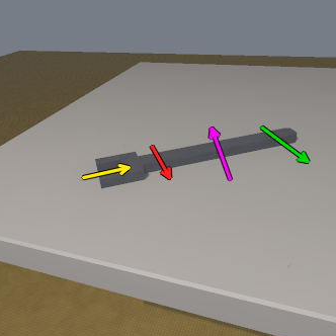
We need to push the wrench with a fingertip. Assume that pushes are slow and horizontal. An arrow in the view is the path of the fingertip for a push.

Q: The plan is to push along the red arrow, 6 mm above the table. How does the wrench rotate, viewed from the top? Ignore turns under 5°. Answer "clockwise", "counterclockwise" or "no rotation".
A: counterclockwise

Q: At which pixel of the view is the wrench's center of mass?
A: (193, 154)

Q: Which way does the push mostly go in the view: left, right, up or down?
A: down
